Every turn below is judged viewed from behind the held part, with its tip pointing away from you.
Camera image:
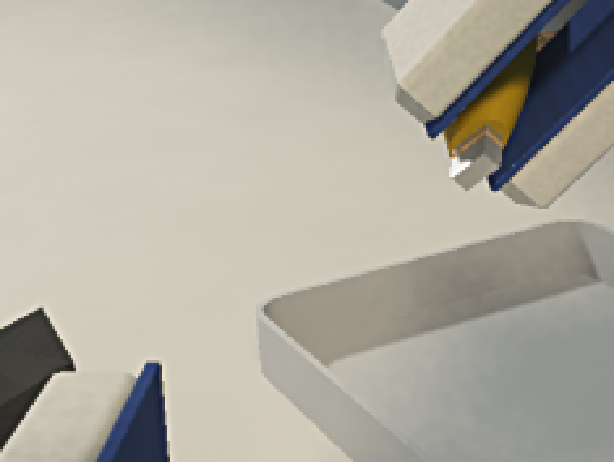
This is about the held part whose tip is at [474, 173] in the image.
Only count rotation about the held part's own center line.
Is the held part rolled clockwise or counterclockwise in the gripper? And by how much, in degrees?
0°
